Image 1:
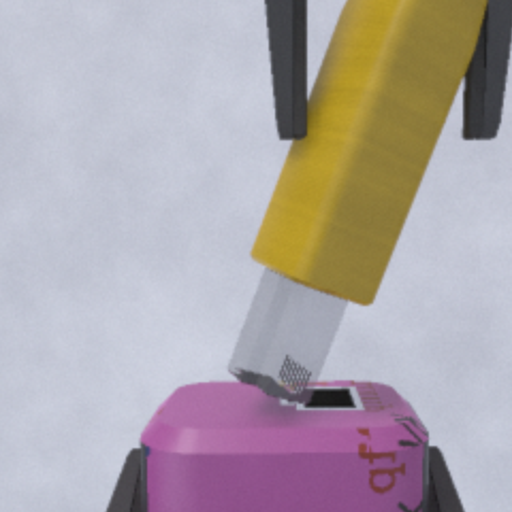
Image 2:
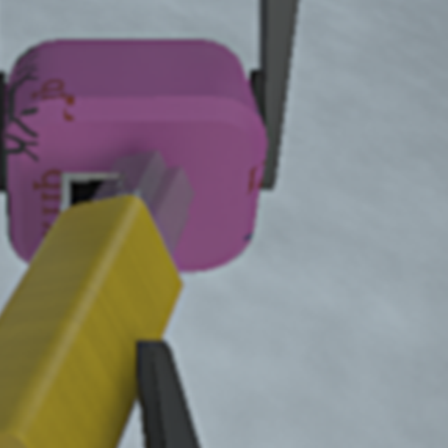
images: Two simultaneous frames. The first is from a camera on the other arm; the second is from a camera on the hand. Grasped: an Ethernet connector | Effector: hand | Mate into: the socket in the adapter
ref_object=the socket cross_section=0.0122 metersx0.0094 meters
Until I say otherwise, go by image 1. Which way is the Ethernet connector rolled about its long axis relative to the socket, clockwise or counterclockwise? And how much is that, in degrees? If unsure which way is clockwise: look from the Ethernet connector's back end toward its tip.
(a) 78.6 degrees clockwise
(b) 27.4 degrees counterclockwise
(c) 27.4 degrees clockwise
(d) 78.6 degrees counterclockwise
b
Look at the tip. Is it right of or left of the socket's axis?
Left
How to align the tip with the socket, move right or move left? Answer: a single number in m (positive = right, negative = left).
0.0083
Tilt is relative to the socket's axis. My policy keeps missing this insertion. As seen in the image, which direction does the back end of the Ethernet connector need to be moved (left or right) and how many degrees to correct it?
Left, 21.0 degrees
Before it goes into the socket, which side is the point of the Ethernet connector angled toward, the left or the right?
It's angled toward the left.
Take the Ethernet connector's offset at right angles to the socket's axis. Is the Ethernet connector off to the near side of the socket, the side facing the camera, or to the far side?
near
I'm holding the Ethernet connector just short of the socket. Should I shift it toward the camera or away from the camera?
I should shift it away from the camera.
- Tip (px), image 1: (268, 385)
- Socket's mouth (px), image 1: (327, 397)
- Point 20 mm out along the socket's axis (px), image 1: (328, 260)
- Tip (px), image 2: (154, 186)
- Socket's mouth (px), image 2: (92, 212)
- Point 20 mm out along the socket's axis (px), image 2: (98, 302)
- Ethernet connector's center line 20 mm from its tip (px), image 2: (111, 271)
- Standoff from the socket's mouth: 0.0036 m
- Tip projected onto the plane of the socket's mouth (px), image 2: (151, 172)
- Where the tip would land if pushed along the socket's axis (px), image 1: (268, 410)
